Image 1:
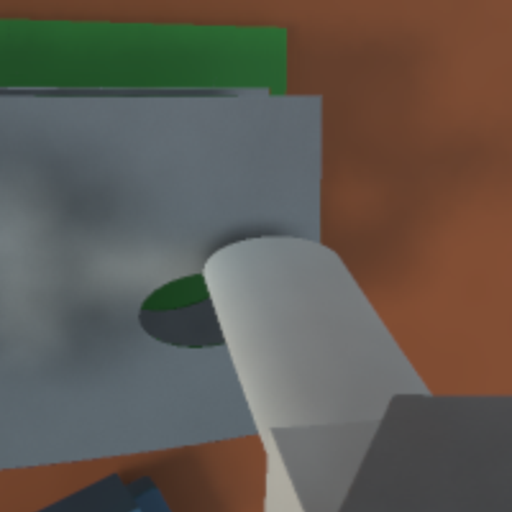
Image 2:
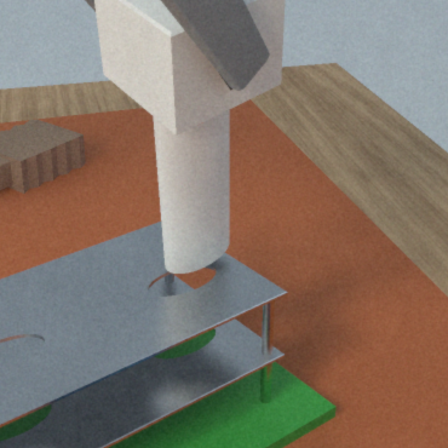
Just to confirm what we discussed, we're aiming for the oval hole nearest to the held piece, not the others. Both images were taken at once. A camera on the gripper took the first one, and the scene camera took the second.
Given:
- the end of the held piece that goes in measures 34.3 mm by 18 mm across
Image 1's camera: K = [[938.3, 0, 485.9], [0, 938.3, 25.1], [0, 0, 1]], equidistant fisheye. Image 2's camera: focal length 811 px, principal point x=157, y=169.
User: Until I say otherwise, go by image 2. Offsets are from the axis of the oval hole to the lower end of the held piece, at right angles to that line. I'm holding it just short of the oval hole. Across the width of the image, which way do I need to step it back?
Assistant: To the left.

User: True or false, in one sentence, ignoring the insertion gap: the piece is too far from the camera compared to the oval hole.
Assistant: True, it is too far from the camera.

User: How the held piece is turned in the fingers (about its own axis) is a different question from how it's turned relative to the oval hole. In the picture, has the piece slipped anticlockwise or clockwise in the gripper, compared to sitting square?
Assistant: clockwise

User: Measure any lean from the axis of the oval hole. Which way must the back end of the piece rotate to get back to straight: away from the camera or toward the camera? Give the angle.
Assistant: Away from the camera, 17°
